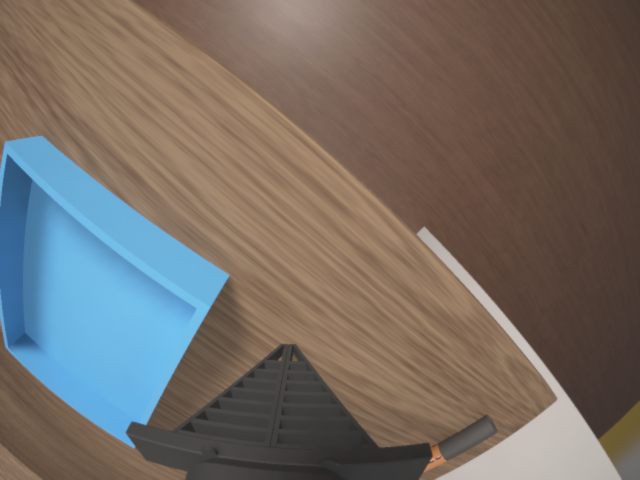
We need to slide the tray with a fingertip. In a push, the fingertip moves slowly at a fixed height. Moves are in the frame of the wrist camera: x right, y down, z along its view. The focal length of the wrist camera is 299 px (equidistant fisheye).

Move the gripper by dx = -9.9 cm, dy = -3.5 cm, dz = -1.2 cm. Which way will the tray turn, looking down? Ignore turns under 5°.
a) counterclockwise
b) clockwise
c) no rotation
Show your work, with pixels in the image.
The push goes from (288, 347) to (90, 267).
In the image, it goes mostly left.
The center of mass is at (80, 320).
The push's line passes above the center of mass.
Pushing left, above the center of mass, turns it counterclockwise.
Answer: a
